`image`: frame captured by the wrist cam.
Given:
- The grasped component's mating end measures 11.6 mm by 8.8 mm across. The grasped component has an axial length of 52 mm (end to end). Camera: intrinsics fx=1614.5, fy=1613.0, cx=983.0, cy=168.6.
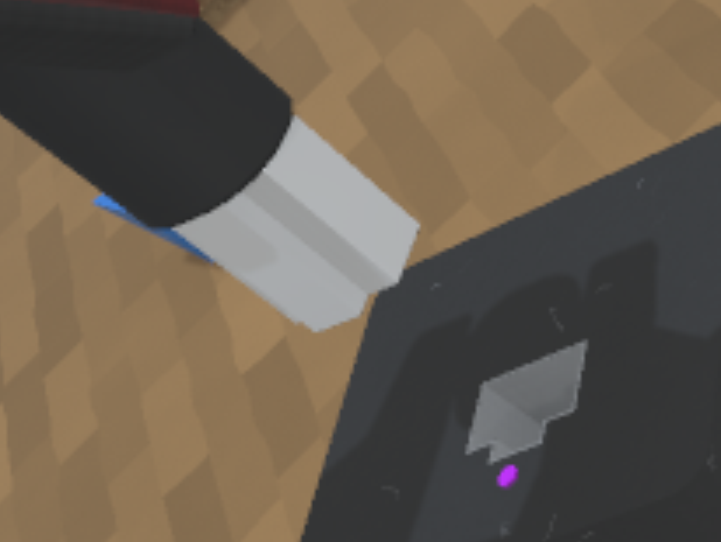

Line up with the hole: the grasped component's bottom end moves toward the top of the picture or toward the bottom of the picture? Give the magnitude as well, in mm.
0.1 mm down
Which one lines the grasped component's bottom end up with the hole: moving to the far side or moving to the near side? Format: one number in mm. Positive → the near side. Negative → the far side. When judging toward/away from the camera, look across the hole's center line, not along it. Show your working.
Leading end at (360,275), hole at (527,396)
Gap along the axis ≈ 19.6 mm
Pushed straight in, it lands at (519,389)
Its miss has a component of 10.2 px to the far side
Scale that way ≈ 5.96 px/mm
Offset = 10.2 / 5.96 = 1.7 mm
So: 1.7
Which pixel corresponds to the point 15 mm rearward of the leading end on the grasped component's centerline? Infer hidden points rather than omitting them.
(224,164)
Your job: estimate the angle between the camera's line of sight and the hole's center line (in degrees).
57
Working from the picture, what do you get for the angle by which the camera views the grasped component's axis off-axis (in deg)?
65
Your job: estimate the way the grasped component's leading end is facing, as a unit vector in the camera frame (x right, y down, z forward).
[0.48, 0.63, 0.61]
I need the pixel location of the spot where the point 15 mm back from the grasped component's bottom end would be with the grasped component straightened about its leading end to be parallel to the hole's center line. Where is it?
(217,173)
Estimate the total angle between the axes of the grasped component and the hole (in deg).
3
